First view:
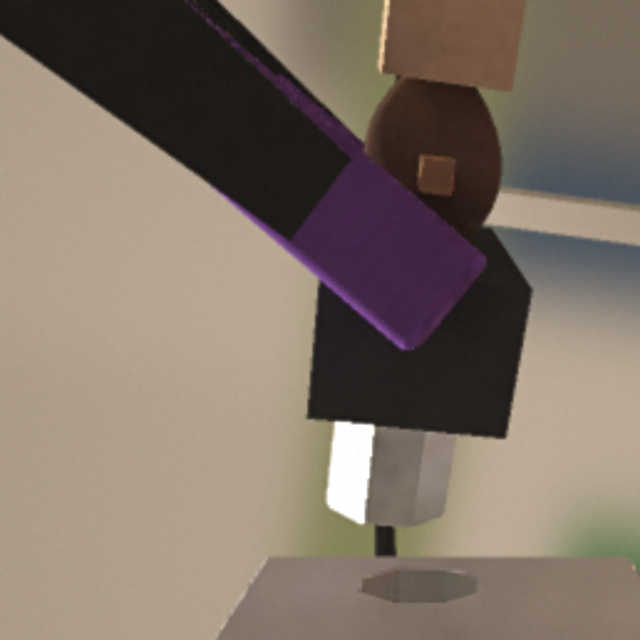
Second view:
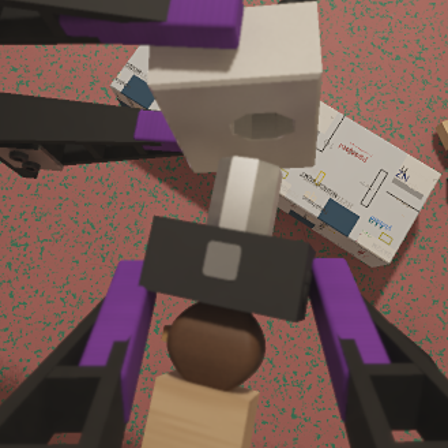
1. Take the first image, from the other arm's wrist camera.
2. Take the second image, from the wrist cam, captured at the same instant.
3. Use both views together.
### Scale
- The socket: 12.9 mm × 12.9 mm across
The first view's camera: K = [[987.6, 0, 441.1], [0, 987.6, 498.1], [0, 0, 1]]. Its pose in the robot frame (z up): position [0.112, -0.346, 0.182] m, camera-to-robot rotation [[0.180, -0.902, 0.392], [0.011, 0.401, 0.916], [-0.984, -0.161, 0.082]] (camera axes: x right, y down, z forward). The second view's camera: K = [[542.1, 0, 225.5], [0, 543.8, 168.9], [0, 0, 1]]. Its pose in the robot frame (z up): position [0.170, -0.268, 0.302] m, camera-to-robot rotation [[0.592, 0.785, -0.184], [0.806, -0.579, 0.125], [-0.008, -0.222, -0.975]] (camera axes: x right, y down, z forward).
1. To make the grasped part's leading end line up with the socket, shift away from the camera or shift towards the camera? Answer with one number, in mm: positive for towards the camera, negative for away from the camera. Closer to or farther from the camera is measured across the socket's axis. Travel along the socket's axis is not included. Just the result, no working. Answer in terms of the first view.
-2
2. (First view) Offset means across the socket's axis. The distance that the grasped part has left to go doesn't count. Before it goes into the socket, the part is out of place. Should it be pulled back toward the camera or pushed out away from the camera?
Pushed out
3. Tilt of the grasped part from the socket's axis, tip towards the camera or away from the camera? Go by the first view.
Away
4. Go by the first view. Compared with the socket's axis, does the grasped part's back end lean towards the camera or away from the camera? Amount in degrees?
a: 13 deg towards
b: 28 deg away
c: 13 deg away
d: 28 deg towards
a
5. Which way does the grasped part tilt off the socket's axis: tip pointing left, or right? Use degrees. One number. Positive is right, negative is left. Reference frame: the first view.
-7
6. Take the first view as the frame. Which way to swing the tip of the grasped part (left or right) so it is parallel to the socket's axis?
Right
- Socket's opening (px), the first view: [420, 583]
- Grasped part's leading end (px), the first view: [385, 501]
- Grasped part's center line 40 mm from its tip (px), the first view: [436, 103]
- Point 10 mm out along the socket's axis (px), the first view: [420, 495]
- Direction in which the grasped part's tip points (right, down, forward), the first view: [-0.14, 0.90, 0.41]
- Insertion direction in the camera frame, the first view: [0.00, 0.98, 0.21]
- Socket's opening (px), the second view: [262, 127]
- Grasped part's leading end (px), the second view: [251, 165]
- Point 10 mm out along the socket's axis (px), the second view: [264, 172]
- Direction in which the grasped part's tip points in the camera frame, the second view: [0.19, -0.96, 0.19]
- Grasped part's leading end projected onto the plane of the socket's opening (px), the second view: [250, 120]
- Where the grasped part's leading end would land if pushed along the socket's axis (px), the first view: [386, 589]
